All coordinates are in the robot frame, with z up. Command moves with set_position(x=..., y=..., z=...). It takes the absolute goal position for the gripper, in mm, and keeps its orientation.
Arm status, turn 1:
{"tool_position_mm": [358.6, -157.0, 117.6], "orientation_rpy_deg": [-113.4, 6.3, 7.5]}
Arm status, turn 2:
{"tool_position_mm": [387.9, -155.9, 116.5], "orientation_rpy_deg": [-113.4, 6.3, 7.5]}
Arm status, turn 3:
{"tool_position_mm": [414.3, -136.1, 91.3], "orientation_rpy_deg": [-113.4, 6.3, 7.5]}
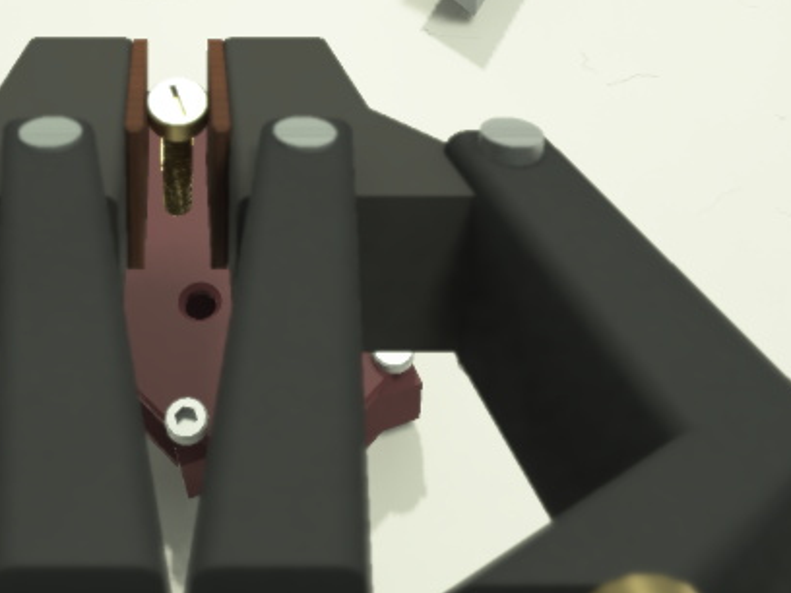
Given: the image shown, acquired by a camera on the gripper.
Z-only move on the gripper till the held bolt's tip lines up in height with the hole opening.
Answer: set_position(x=414.3, y=-136.1, z=67.4)
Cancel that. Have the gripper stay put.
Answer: set_position(x=414.3, y=-136.1, z=91.3)
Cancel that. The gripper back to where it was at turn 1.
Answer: set_position(x=358.6, y=-157.0, z=117.6)
